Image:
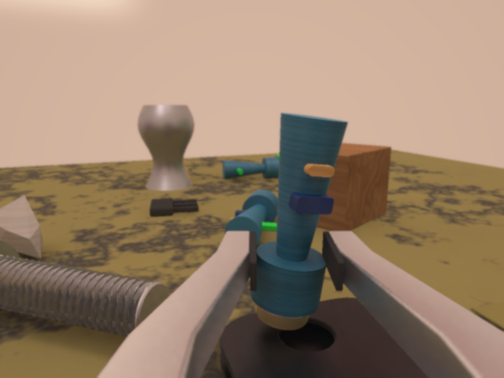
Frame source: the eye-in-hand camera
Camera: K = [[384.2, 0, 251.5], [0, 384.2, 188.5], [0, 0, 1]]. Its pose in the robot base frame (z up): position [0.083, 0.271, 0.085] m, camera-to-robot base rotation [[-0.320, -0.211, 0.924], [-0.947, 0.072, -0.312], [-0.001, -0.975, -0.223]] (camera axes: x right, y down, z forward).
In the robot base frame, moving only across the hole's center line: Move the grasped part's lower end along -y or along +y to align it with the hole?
-y
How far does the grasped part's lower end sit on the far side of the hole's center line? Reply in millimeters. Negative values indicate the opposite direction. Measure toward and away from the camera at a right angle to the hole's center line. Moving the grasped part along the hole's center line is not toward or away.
4
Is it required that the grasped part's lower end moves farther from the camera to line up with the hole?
no
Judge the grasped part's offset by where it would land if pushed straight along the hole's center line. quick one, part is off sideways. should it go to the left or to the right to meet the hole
to the right
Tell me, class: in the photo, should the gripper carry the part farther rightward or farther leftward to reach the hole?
It should carry it farther rightward.
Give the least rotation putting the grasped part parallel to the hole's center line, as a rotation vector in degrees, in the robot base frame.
[-7, 3, 0]
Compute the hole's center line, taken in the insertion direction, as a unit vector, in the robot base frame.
[0.00, 0.00, -1.00]
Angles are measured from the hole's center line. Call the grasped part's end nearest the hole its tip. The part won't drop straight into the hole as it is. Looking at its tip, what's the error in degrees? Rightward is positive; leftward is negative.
-7°
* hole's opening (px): [306, 333]
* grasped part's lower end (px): [281, 315]
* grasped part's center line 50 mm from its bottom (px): [304, 175]
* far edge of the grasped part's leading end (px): [282, 302]
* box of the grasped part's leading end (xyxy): [257, 301, 306, 330]
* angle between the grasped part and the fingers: 91°
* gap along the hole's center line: 4 mm
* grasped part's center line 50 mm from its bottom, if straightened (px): [284, 173]
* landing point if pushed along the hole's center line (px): [281, 324]
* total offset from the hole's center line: 9 mm
